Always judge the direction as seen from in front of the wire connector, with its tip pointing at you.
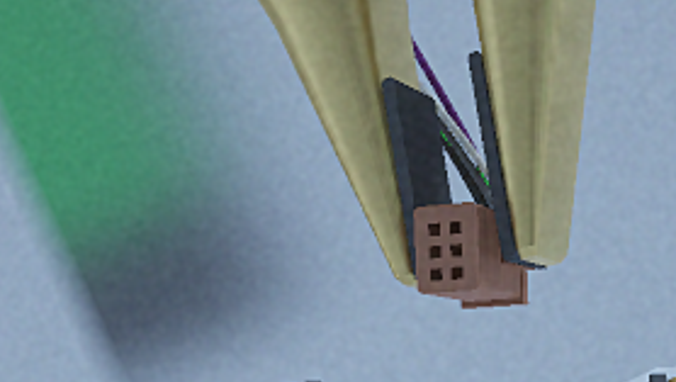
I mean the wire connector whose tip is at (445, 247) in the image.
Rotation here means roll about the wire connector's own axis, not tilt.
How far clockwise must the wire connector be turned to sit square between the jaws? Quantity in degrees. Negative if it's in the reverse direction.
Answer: -8

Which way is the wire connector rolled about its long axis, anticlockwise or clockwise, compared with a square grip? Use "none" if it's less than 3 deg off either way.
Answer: clockwise
